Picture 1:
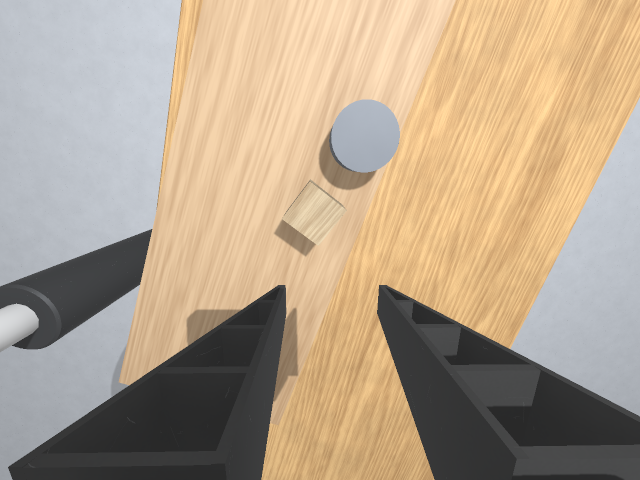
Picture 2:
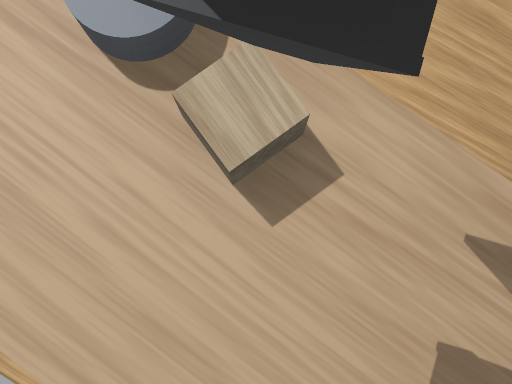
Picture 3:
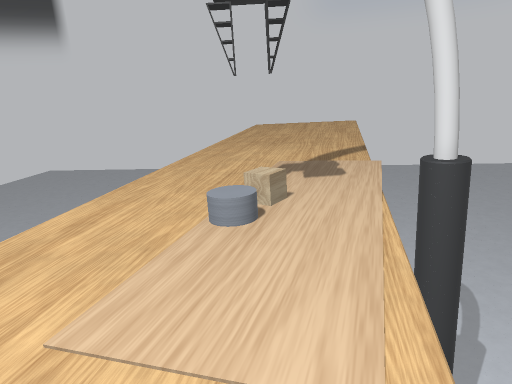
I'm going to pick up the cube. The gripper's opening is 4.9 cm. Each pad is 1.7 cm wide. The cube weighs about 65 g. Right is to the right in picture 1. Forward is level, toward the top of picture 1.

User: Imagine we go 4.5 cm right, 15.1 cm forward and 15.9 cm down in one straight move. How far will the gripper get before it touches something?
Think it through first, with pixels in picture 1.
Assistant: Path of the gripper's tip: (332, 299) to (370, 77)
Height above the table: 19.1 cm to 3.2 cm
Nothing is in the way.
Answer: All the way
